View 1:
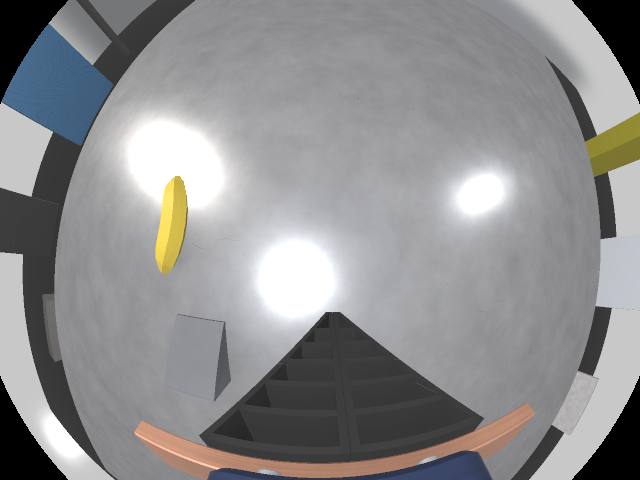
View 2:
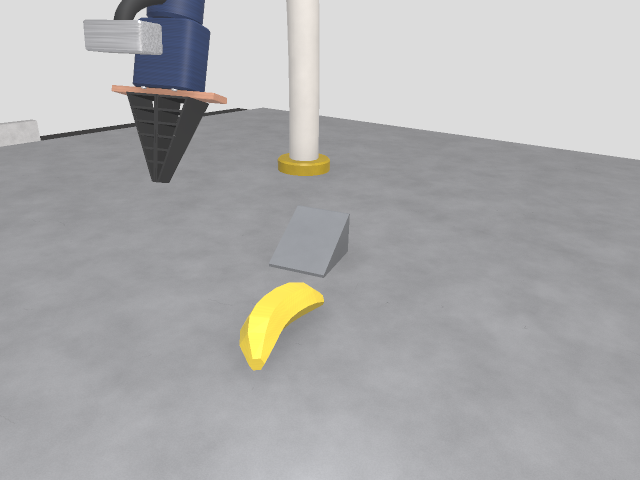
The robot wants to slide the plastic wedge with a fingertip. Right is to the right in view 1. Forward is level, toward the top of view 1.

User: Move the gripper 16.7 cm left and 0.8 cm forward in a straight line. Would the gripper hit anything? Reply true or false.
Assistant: false
